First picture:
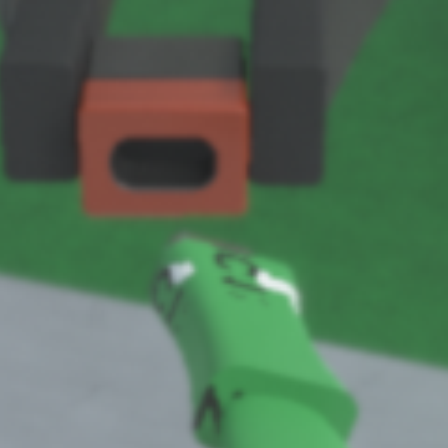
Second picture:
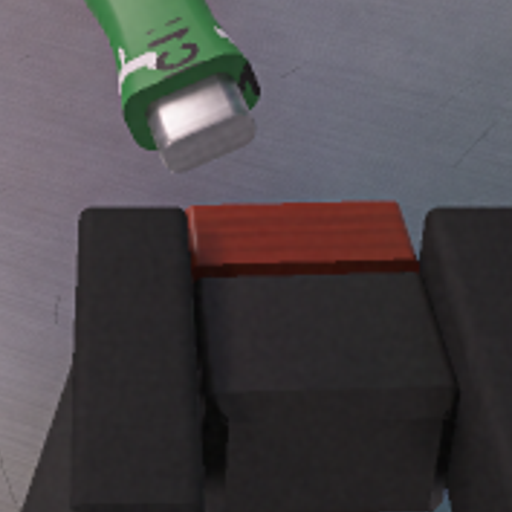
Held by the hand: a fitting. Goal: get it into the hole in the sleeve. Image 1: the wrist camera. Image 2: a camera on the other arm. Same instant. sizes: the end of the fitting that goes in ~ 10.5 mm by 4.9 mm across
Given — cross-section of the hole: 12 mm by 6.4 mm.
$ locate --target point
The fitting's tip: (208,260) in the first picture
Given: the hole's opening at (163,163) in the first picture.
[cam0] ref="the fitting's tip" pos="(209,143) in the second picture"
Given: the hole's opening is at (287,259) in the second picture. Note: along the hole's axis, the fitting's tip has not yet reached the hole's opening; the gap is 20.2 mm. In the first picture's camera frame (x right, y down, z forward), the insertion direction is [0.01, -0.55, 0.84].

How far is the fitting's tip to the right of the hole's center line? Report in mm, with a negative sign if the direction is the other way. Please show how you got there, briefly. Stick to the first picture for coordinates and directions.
Leading end at (208,260), hole at (163,163)
Gap along the axis ≈ 20.2 mm
Pushed straight in, it lands at (209,177)
Its miss has a component of 45.8 px right
Scale that way ≈ 8.59 px/mm
Offset = 45.8 / 8.59 = 5.3 mm
=> 5.3
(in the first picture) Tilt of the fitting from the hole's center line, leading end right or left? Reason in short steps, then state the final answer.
Leading end at (208,260)
30 mm back along its center line: (266,397)
If it were straight, that would be at (208,414)
The difference has a component of 57.0 px right
At about 10.72 px/mm, that's 57.0 / 10.72 = 5.3 mm
Its back end leans asin(5.3 / 30) = 10° that way, so its leading end points left
=> left
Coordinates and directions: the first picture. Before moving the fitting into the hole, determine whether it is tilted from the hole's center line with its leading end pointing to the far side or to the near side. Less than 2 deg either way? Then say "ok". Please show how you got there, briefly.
Leading end at (208,260)
30 mm back along its center line: (266,397)
If it were straight, that would be at (208,414)
The difference has a component of 15.2 px to the near side
At about 8.99 px/mm, that's 15.2 / 8.99 = 1.7 mm
Its back end leans asin(1.7 / 30) = 3° that way, so its leading end points to the far side
=> far side
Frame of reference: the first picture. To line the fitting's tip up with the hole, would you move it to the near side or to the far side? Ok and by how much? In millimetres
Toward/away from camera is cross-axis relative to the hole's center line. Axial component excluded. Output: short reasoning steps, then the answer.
The first picture: leading end at (208,260), hole at (163,163)
The second picture: leading end at (209,143), hole at (287,259)
Let g be the gap along the axis, d the offset away from the first picture's camera, and s the offset to the right in the first picture
s ≈ 5.3 mm
In the first picture it looks 10.0 mm out along the axis: 0.43 g + 0.9 d - 0.03 s = 10.0
In the second picture it looks 13.1 mm out along the axis: 0.67 g - 0.73 d + 0.13 s = 13.1
Solving: g = 20.3 mm, d = 1.6 mm
=> 1.6 mm to the near side
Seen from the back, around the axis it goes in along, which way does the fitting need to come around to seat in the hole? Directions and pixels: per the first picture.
Counterclockwise
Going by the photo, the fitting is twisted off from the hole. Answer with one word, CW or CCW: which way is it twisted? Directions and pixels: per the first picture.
CW
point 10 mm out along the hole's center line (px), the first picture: (161,202)
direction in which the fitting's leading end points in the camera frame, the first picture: [-0.17, -0.50, 0.85]
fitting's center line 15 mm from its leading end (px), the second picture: (174,61)
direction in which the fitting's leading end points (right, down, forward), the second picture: [0.22, 0.54, -0.82]
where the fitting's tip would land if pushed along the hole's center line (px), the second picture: (229,275)
